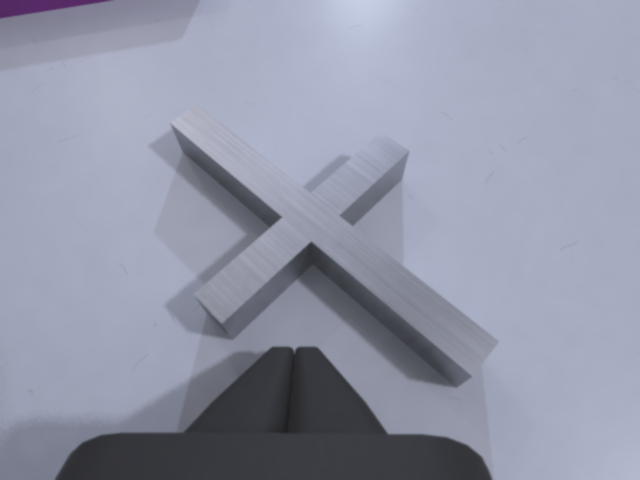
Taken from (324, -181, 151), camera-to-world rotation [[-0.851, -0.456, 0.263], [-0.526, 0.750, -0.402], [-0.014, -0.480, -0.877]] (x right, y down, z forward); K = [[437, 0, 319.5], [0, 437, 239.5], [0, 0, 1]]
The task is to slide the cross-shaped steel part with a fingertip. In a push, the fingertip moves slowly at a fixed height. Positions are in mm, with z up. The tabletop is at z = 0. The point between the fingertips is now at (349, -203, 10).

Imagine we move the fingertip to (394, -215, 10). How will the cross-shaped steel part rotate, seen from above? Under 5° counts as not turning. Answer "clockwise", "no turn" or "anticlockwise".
clockwise

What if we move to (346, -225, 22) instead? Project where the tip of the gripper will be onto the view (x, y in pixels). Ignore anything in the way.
(338, 300)

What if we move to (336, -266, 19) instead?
(423, 222)

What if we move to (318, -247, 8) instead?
(441, 301)

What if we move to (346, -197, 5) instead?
(294, 390)

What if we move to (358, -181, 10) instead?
(231, 412)

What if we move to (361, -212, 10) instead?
(280, 320)
